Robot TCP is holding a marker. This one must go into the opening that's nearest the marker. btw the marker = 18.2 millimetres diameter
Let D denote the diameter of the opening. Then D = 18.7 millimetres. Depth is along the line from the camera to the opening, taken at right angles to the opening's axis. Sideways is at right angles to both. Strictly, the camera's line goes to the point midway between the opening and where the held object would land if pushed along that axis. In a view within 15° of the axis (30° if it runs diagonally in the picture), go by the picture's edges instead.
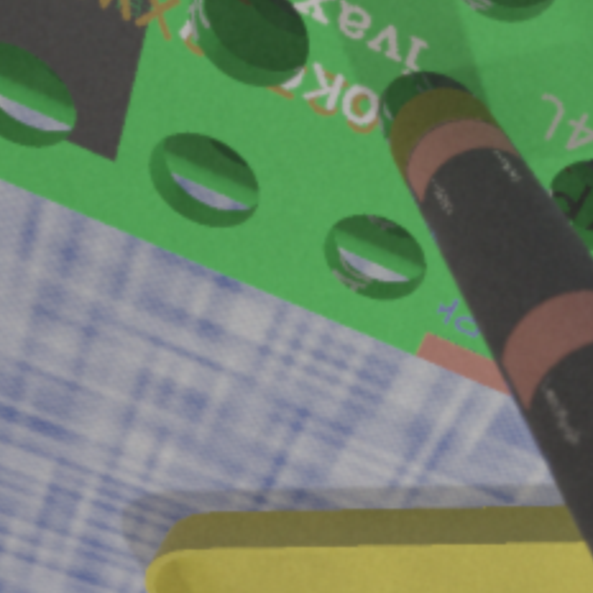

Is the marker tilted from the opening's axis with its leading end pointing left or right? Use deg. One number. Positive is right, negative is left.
-20
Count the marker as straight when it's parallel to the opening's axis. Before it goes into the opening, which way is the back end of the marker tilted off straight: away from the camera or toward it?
The back end is tilted 16° toward the camera.
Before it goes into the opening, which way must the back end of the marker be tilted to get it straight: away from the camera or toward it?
The back end must be tilted 16° away from the camera.
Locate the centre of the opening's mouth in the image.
(433, 124)
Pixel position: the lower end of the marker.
(444, 139)
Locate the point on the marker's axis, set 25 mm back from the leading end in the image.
(482, 202)
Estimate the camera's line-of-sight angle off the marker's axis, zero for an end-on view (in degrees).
25
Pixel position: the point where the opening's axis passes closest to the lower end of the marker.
(427, 136)
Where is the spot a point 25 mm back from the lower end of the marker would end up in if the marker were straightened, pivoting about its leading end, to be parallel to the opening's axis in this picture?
(409, 214)
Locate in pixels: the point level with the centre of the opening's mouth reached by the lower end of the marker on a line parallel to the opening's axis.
(449, 127)
